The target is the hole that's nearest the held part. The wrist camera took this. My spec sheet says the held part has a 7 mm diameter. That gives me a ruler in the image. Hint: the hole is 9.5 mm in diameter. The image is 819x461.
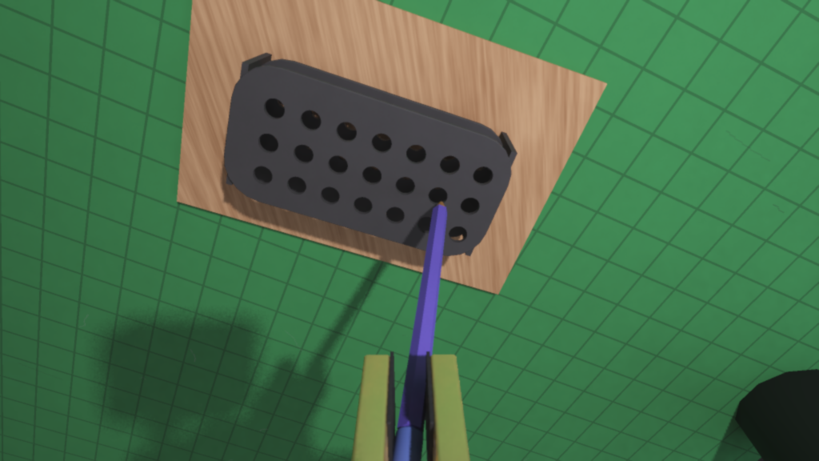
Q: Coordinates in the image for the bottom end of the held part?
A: x=441, y=201
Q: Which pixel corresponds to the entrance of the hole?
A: x=437, y=196
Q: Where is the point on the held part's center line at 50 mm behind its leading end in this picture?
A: x=433, y=261
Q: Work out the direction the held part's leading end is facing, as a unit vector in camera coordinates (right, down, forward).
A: [0.12, -0.52, 0.84]
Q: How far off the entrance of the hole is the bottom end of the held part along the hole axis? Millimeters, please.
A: 5.2 mm
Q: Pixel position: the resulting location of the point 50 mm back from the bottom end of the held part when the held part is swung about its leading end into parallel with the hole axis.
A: x=445, y=255
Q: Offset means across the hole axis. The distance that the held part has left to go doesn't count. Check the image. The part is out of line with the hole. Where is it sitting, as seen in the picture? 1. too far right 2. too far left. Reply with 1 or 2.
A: 1
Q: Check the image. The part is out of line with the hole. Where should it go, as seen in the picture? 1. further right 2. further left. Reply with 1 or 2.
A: 2
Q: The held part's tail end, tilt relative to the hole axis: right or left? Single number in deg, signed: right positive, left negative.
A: -5.4
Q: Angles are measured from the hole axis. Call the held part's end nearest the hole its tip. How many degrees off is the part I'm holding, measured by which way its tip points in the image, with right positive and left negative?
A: 5.4°
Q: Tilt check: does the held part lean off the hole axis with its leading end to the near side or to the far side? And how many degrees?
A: near side, 3.1 degrees
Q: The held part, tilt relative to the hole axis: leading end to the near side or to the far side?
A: near side
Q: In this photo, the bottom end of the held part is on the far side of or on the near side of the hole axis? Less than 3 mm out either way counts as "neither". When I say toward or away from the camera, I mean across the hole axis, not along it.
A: neither
